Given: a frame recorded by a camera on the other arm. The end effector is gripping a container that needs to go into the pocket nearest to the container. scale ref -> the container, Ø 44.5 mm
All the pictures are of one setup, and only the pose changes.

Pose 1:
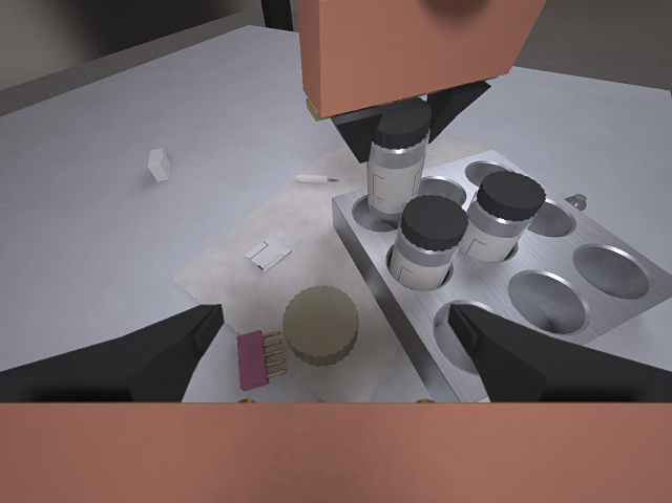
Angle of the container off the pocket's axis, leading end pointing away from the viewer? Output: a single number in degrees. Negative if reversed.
10
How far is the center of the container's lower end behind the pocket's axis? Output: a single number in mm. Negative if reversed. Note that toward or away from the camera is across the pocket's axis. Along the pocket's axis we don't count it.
8.0
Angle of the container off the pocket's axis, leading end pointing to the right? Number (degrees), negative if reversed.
4
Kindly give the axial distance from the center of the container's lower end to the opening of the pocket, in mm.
5.7 mm

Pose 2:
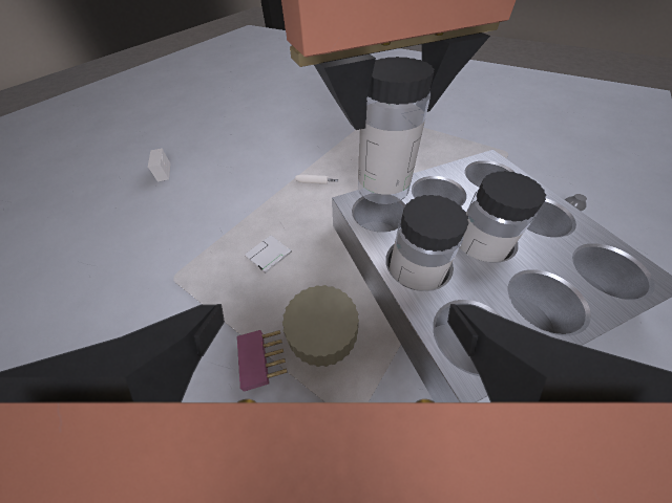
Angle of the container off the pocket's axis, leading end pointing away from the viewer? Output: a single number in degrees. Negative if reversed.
0
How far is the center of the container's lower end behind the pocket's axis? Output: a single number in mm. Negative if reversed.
0.0
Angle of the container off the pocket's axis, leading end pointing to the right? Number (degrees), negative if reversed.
0
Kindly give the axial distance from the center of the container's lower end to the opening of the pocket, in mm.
27.1 mm

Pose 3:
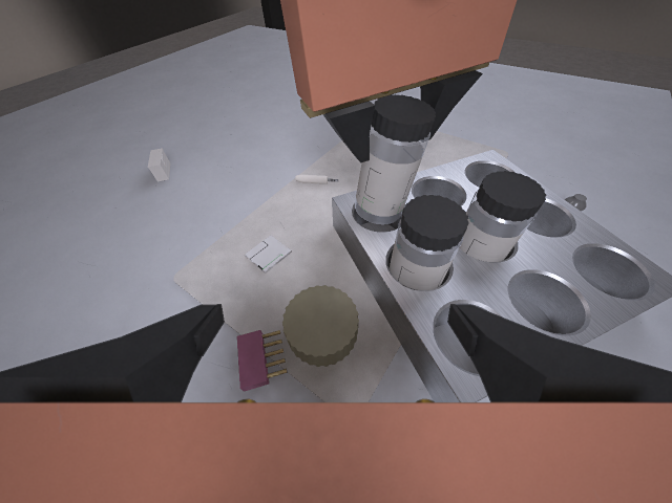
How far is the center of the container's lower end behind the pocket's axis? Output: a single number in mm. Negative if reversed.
-1.3
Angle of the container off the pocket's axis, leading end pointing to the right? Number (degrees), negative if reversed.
-6
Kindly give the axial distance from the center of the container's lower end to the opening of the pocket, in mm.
4.3 mm

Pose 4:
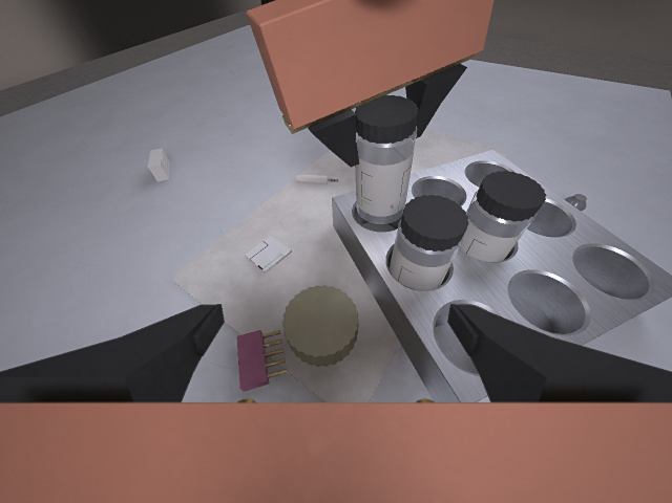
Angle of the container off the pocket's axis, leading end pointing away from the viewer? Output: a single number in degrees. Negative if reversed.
3
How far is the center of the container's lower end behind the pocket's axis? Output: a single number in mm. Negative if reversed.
0.1
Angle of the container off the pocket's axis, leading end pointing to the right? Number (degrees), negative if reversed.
3
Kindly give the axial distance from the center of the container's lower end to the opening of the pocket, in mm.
4.0 mm

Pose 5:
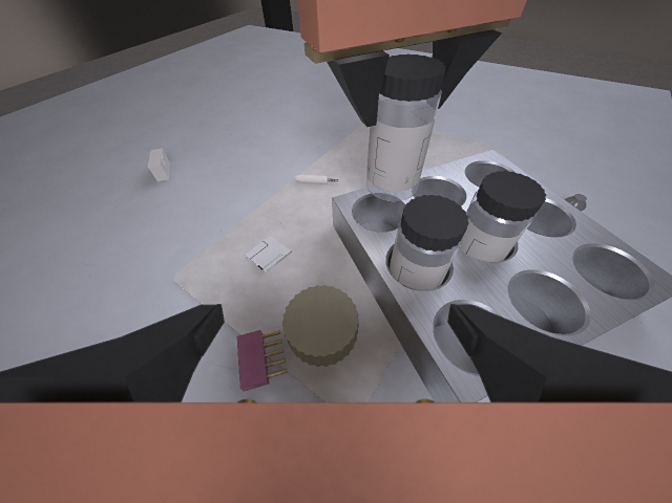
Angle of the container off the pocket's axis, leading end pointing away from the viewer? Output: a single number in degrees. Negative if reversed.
0
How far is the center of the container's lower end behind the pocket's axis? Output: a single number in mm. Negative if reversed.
4.0
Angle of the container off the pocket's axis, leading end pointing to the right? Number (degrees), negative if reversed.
0
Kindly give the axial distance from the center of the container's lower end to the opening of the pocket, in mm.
27.6 mm

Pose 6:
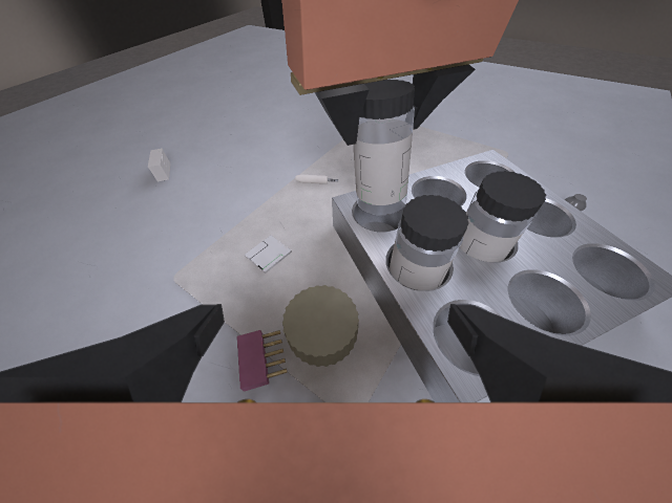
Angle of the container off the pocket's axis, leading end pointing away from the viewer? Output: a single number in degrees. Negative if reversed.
-5
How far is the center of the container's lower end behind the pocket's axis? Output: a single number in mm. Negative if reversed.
-1.1
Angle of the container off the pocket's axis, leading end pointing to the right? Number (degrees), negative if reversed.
6
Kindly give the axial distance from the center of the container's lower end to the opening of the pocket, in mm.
13.2 mm

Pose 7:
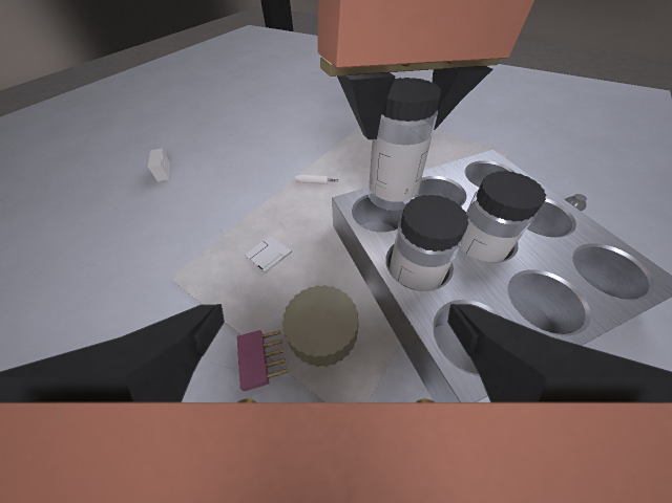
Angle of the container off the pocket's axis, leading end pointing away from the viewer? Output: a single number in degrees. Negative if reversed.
-1
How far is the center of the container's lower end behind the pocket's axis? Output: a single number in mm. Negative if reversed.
10.5
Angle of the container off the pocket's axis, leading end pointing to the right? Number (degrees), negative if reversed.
0
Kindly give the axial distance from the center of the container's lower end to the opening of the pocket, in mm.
11.3 mm

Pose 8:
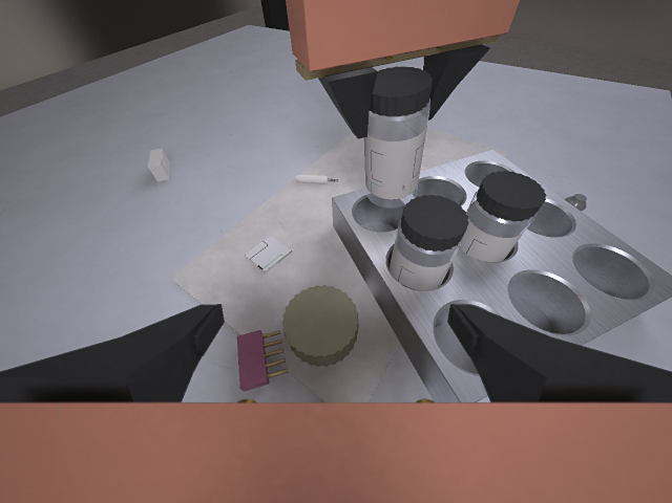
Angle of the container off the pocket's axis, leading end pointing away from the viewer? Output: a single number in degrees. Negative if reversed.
3
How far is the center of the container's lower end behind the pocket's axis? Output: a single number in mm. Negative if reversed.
4.0
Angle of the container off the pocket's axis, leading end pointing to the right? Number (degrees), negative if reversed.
4
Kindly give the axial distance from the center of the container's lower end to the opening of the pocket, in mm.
21.2 mm
